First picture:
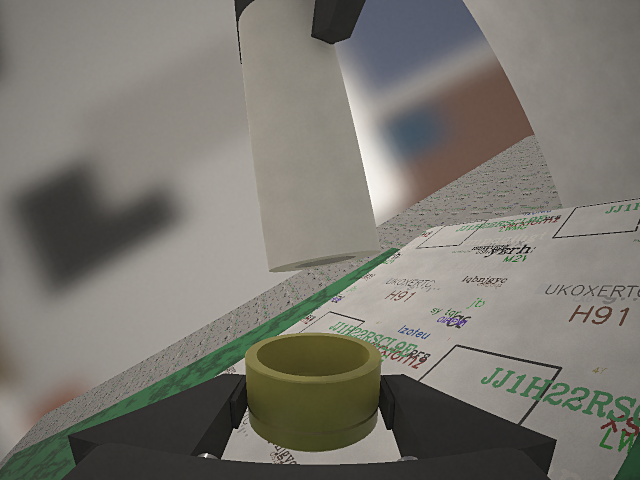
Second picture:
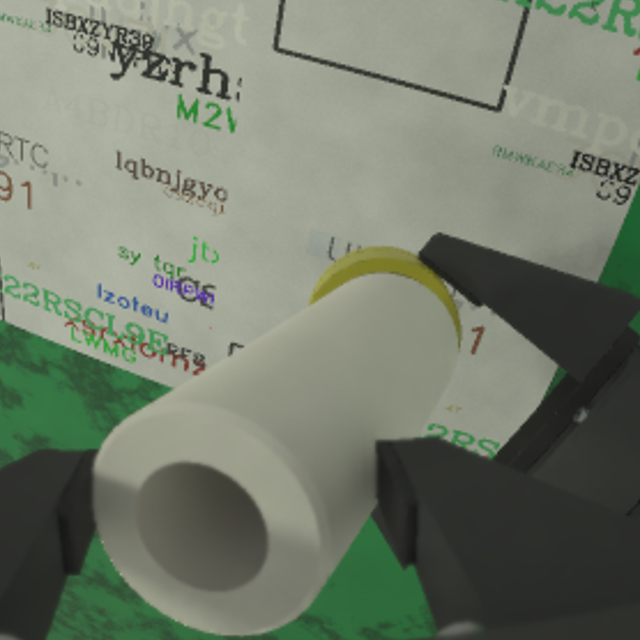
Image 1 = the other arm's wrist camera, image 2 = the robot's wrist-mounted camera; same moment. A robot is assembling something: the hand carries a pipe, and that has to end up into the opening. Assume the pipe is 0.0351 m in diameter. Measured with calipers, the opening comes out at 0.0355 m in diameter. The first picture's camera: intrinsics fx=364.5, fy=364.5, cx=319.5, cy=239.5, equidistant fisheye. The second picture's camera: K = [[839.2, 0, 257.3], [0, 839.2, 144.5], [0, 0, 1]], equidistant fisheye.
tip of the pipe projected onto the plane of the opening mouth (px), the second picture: [381, 319]
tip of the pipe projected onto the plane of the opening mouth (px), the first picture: [324, 349]
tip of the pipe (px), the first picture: [325, 262]
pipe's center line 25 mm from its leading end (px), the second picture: [354, 377]
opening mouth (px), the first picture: [313, 353]
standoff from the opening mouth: 28.6 mm

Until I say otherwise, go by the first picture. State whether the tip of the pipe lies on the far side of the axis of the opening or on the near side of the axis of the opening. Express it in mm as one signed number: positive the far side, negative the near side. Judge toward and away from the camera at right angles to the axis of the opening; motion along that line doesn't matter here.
3.2

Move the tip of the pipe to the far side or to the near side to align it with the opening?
near side
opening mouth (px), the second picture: [382, 336]

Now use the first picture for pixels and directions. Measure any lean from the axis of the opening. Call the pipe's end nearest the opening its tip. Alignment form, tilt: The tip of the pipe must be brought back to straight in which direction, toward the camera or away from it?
The tip must be brought back 12.1° away from the camera.

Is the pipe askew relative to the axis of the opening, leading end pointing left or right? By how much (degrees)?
right, 10.3°

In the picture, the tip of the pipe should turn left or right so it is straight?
left
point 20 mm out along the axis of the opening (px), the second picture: [384, 356]
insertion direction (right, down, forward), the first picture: [-0.01, 1.00, 0.06]
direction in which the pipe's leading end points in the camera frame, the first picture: [0.17, 0.97, -0.15]

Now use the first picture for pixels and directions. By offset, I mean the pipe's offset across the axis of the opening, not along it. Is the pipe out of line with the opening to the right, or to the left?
right

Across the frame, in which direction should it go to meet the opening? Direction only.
left
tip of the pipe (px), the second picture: [384, 346]
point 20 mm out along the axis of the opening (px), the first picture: [313, 291]
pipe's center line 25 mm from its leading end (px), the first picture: [311, 185]

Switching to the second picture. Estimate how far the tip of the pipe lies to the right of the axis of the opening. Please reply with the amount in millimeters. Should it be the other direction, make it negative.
-0.3

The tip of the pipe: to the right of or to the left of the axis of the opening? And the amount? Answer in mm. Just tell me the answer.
left, 0.3 mm
